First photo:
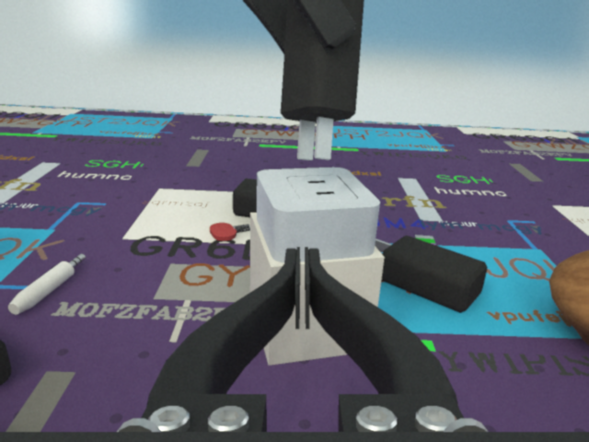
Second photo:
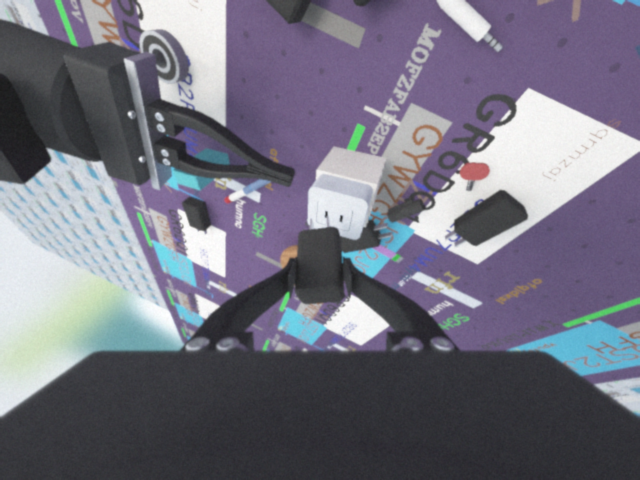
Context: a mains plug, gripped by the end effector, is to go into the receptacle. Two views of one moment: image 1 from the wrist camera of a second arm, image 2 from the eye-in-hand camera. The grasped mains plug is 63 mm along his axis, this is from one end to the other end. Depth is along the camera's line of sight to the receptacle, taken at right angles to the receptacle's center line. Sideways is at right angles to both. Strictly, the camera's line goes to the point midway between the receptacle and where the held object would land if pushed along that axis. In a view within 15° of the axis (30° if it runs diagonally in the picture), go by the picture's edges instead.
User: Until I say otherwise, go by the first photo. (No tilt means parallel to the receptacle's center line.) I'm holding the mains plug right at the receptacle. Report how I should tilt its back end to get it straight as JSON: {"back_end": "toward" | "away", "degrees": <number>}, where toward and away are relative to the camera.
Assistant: {"back_end": "toward", "degrees": 21}
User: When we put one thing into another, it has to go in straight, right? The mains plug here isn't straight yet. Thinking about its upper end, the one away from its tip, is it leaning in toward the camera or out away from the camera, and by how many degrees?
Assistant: Out away from the camera, 21 degrees.
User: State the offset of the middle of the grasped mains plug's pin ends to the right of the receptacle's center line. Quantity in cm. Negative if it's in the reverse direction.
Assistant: -0.4
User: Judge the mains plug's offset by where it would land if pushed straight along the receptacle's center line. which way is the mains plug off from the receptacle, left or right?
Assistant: left
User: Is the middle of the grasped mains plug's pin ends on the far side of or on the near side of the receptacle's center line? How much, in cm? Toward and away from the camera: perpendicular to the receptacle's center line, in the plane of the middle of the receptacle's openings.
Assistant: Near side, 0.8 cm
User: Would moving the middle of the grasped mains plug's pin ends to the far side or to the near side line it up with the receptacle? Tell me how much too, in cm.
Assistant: Far side, 0.8 cm
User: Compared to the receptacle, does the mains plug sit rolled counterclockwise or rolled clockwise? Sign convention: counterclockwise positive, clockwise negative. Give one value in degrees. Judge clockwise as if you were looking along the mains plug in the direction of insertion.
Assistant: 15
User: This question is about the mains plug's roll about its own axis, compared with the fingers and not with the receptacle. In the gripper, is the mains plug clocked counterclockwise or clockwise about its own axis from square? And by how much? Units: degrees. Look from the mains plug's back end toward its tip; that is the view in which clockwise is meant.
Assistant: Counterclockwise, 12 deg
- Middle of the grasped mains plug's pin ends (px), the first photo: [313, 159]
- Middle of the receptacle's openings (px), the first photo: [320, 187]
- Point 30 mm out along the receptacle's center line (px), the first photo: [325, 114]
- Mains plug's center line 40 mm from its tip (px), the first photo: [321, 53]
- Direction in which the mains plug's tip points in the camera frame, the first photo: [-0.07, 1.00, 0.05]
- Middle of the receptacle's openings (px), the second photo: [333, 216]
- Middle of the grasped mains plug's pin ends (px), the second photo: [320, 219]
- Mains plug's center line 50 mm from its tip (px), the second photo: [320, 278]
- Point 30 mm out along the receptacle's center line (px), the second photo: [321, 241]
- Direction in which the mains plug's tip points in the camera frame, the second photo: [0.00, -0.79, 0.61]
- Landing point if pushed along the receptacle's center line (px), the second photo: [326, 208]
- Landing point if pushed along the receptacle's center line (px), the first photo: [311, 194]
